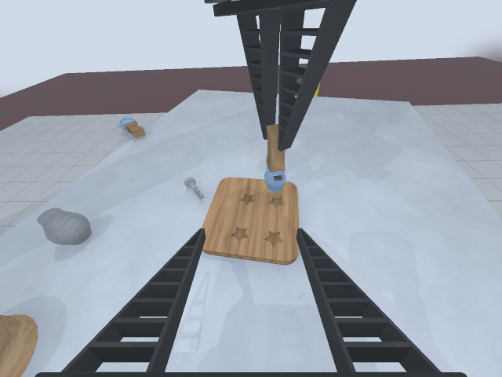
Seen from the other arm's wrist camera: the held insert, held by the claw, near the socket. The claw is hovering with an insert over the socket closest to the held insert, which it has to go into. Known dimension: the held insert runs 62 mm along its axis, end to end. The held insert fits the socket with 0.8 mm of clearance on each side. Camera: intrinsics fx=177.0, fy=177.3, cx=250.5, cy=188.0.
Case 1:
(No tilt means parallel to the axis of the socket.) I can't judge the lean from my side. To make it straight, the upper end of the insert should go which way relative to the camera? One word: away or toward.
toward
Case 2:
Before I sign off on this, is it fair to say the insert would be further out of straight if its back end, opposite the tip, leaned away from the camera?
Yes
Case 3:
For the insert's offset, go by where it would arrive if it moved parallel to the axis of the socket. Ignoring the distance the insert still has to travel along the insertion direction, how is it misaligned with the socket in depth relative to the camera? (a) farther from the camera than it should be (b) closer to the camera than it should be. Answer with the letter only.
a
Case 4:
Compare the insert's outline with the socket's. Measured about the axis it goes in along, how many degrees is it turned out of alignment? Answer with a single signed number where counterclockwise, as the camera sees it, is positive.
+17 degrees
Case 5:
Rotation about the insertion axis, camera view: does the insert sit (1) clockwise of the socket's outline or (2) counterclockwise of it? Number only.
2
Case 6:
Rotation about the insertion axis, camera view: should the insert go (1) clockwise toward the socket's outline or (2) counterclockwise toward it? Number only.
1
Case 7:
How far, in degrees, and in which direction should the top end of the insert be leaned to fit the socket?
2° to the right
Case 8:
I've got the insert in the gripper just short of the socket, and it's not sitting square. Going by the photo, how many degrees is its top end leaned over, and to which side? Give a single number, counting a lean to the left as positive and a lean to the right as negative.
2°
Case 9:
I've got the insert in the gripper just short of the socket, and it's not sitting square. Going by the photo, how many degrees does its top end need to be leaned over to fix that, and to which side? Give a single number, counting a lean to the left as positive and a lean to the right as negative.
-2°
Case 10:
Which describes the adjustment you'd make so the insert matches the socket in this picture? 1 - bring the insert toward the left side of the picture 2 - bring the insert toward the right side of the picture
2
